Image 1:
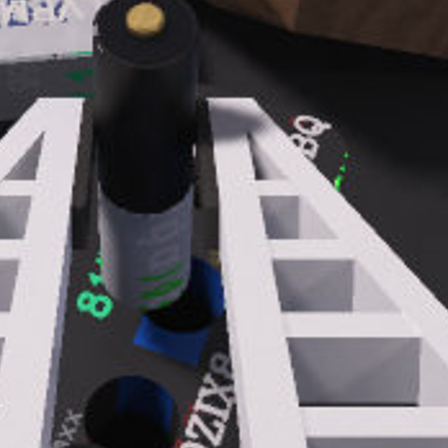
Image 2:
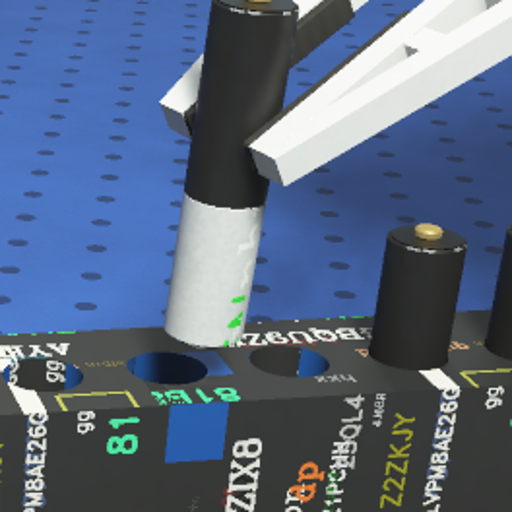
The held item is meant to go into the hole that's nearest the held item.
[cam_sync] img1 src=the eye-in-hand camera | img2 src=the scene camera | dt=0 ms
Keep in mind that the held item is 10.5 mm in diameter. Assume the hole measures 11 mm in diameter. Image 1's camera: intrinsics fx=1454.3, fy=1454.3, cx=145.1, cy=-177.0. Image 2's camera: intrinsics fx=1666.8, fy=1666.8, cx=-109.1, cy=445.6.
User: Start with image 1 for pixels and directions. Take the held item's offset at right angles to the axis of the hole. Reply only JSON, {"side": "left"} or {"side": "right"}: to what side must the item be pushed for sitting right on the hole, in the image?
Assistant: {"side": "right"}

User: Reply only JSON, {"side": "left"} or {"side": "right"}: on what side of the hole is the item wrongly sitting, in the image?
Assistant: {"side": "left"}

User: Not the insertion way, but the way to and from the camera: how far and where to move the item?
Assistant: 2.1 mm farther from the camera

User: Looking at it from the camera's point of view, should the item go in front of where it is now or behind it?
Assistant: behind

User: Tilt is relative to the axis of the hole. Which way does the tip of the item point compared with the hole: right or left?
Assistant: Right

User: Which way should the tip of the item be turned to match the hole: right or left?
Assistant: Left
